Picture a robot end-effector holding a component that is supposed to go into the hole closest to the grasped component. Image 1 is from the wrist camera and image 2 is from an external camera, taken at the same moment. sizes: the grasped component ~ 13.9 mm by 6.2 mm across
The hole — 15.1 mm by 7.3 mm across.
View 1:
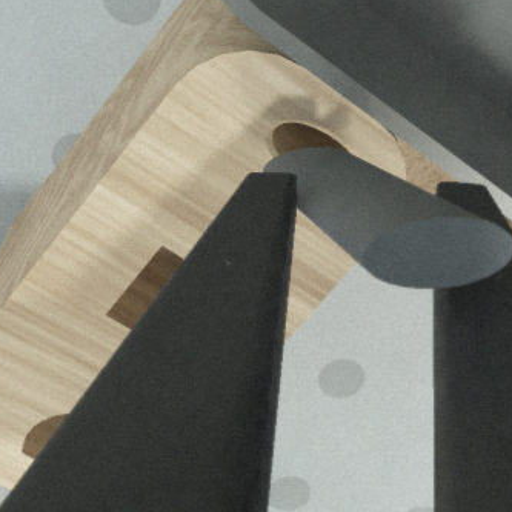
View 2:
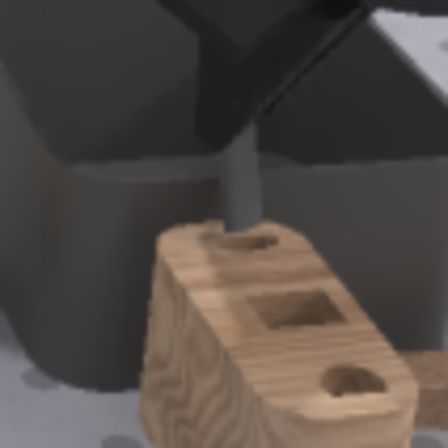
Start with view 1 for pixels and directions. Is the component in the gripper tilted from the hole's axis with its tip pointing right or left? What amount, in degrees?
11 degrees left

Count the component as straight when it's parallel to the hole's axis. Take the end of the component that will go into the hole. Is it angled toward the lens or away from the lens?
Away from the lens

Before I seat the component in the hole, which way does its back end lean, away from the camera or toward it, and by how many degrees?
Toward the camera, by 16 degrees.

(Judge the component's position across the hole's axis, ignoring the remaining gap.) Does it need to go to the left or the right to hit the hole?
right

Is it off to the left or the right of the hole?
left

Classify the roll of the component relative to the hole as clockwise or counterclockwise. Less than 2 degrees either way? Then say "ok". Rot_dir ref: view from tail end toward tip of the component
counterclockwise

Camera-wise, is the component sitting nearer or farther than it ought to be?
nearer

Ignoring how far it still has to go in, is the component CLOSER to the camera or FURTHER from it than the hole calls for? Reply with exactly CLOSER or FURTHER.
CLOSER
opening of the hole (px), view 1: (317, 159)
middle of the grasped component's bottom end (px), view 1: (312, 169)
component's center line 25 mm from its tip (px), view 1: (360, 200)
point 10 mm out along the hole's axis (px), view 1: (323, 191)
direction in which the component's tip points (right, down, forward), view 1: [-0.27, -0.08, 0.96]
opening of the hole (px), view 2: (245, 241)
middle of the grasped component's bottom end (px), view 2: (243, 226)
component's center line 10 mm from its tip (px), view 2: (240, 184)
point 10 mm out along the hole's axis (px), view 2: (250, 204)
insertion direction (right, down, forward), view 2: [-0.06, 0.92, 0.39]
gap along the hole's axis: 4.2 mm
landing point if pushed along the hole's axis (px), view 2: (241, 242)
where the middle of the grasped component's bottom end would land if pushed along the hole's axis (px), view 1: (310, 156)
